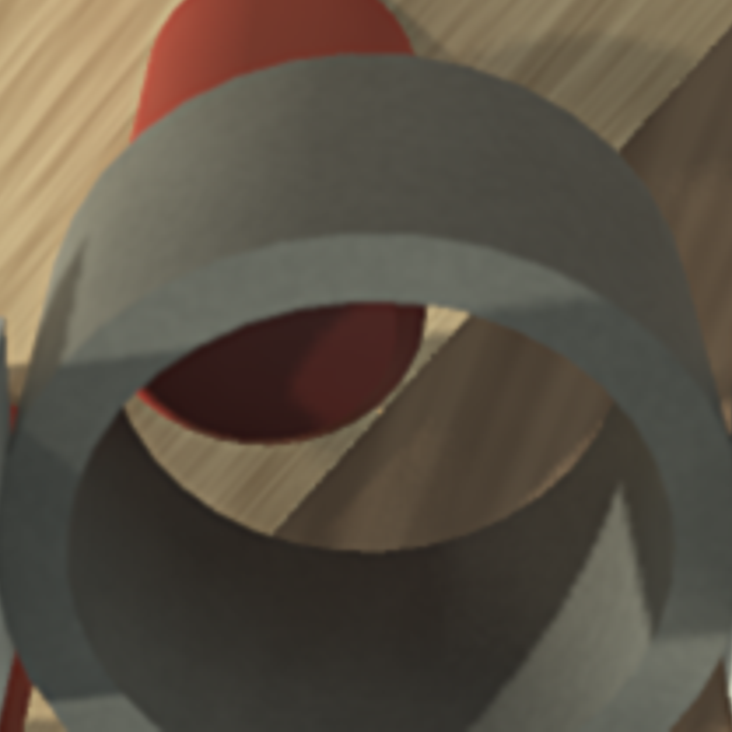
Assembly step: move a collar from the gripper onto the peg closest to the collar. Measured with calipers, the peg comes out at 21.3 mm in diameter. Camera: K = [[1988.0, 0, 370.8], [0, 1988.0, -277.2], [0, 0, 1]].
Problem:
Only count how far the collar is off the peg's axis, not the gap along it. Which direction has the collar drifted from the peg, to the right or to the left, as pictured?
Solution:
It has drifted to the right.
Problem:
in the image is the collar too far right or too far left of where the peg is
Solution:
too far right
